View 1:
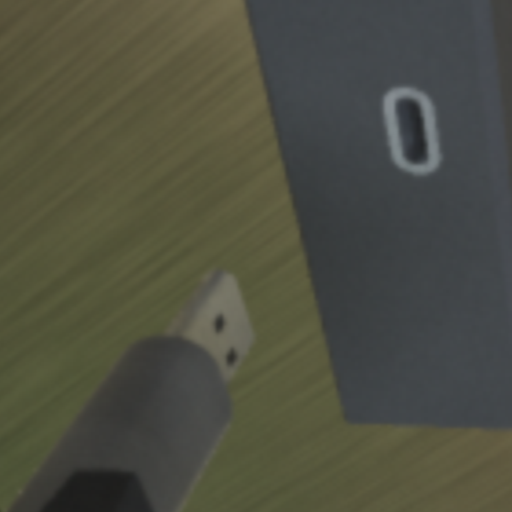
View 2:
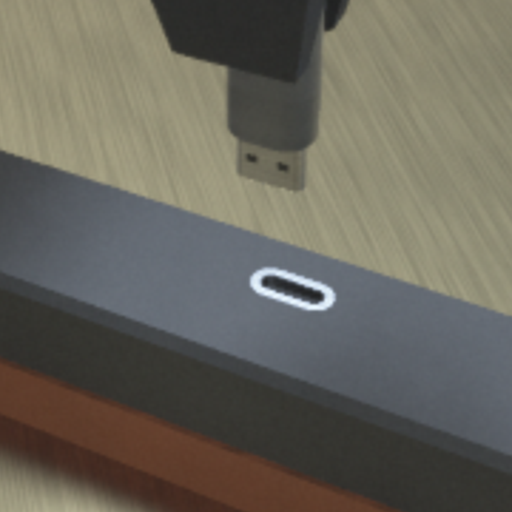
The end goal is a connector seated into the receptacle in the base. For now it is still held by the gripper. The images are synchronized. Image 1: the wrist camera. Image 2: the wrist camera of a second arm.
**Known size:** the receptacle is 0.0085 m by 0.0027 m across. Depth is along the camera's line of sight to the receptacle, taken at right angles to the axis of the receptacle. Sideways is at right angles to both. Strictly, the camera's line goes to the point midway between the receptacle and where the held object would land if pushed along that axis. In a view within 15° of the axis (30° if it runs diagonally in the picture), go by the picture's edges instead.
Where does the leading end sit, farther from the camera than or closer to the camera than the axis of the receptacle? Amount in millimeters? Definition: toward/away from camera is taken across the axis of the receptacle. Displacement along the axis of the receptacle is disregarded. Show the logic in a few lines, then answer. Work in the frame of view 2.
View 2: leading end at (271, 179), receptacle at (292, 289)
View 1: leading end at (231, 305), receptacle at (412, 131)
Let g be the gap along the axis, d the offset away from view 2's camera, and s the offset to the right in view 2
s ≈ -2.8 mm
In view 2 it looks 12.3 mm out along the axis: 0.73 g + 0.68 d + 0.01 s = 12.3
In view 1 it looks 17.6 mm out along the axis: 0.68 g - 0.59 d + 0.44 s = 17.6
Solving: g = 22.5 mm, d = -6.0 mm
So: closer, 6.0 mm
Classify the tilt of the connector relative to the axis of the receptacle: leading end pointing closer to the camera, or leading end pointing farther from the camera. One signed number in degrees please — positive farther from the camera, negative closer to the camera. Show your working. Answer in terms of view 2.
Leading end at (271, 179)
10 mm back along its center line: (272, 108)
If it were straight, that would be at (272, 108)
The difference has a component of 0.0 px closer to the camera
At about 5.57 px/mm, that's 0.0 / 5.57 = 0.0 mm
Its back end leans asin(0.0 / 10) = 0° that way
So: 0
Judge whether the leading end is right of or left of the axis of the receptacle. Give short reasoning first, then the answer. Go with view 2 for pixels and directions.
Leading end at (271, 179), receptacle at (292, 289)
Gap along the axis ≈ 22.5 mm
Pushed straight in, it lands at (268, 322)
Its miss has a component of 23.0 px left
Scale that way ≈ 8.26 px/mm
Offset = 23.0 / 8.26 = 2.8 mm
So: left
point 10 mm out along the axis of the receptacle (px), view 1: (374, 200)
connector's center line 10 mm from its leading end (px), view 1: (158, 419)
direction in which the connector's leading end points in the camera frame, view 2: [0.06, 0.77, 0.63]
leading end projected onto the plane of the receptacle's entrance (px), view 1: (346, 127)
